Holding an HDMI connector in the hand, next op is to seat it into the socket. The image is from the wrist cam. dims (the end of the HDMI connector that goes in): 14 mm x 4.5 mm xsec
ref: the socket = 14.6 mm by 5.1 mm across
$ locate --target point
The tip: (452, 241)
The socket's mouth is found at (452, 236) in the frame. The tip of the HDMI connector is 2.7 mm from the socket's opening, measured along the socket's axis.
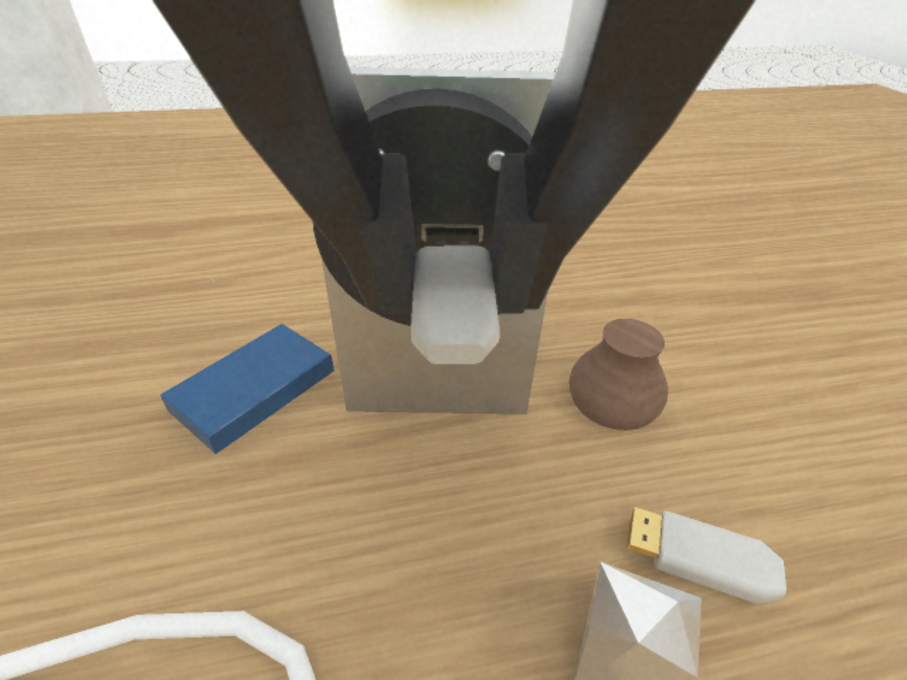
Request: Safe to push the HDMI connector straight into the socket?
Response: Yes. It's lined up and straight, so slide it straight in.
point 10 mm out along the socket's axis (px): (452, 255)
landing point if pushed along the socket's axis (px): (452, 236)
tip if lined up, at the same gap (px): (452, 241)
